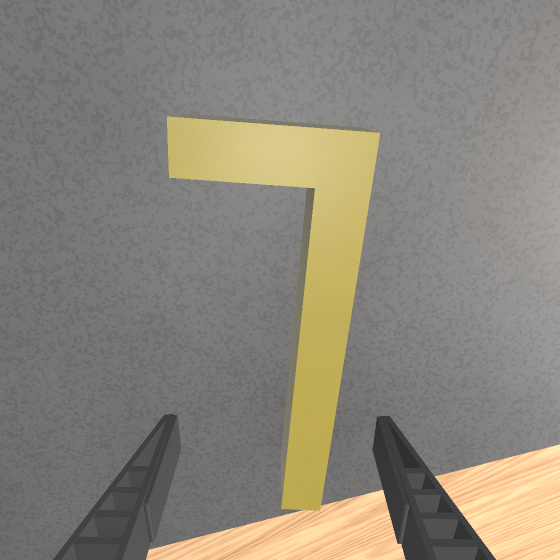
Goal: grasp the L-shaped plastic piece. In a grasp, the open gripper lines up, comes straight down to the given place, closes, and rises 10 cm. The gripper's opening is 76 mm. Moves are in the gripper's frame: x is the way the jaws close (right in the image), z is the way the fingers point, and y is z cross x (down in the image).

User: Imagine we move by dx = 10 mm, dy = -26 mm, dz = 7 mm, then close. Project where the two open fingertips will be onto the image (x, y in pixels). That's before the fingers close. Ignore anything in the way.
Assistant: [203, 364] and [403, 366]

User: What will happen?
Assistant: It's held firmly, and lifts cleanly.
